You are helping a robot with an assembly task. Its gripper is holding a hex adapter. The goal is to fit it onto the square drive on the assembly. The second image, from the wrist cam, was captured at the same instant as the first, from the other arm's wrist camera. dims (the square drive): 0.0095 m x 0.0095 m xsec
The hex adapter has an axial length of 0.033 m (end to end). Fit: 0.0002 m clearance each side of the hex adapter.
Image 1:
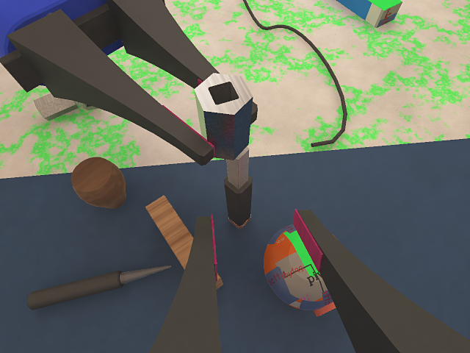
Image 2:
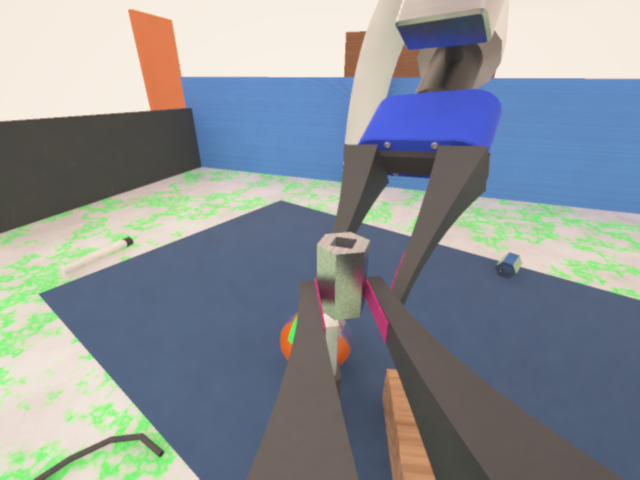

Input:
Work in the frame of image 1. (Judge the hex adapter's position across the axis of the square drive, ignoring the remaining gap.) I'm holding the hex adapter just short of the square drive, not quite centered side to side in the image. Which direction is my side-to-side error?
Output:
Leftward.

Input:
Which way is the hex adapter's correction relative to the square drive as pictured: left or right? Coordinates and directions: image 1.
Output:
Right

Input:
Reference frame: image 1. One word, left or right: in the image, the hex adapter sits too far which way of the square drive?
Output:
left

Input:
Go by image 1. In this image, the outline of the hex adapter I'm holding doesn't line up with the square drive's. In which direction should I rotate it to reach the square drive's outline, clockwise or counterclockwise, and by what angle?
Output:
Counterclockwise, 26°.

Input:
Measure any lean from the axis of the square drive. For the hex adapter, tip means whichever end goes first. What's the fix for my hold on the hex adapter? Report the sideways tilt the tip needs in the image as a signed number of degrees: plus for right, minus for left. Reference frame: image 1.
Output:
2°

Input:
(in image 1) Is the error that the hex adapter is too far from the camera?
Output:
No

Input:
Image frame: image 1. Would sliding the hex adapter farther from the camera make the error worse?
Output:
No
